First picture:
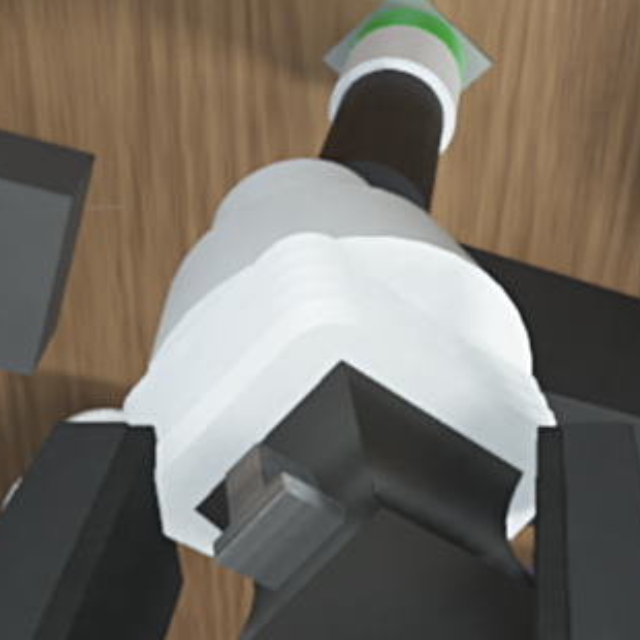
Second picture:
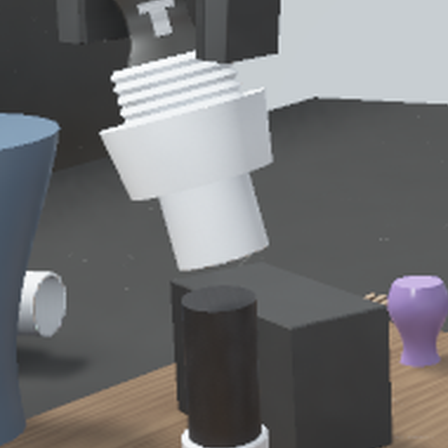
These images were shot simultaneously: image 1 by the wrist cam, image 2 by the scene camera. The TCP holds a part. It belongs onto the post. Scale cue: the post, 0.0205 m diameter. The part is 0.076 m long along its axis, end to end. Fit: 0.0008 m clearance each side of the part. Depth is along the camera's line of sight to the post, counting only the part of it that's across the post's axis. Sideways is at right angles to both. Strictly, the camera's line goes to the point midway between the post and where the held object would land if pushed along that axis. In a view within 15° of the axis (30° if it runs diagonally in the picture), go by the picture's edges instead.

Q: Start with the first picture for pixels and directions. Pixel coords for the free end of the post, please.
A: [363, 218]

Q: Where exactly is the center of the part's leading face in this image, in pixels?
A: [299, 234]

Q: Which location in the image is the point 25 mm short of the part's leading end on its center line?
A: [325, 329]

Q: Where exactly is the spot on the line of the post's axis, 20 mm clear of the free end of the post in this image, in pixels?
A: [345, 285]

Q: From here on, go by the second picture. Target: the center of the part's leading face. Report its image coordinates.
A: [224, 257]

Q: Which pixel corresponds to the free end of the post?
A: [218, 298]

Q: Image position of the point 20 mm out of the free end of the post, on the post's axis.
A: [215, 229]

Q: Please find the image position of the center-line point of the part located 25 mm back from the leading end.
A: [199, 167]

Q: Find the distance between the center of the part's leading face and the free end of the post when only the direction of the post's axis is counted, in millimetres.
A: 15

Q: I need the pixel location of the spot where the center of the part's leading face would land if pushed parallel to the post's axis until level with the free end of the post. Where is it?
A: [226, 309]

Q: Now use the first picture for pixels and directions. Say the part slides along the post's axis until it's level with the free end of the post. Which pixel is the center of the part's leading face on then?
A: [317, 187]

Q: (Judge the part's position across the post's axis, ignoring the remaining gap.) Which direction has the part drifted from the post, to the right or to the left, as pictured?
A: It has drifted to the left.

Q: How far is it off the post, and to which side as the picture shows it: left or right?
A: 8 mm to the left

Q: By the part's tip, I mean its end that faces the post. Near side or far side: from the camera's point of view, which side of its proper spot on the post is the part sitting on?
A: Near side

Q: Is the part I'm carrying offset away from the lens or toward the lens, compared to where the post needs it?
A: It's offset toward the lens.

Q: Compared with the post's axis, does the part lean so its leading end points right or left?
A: Left
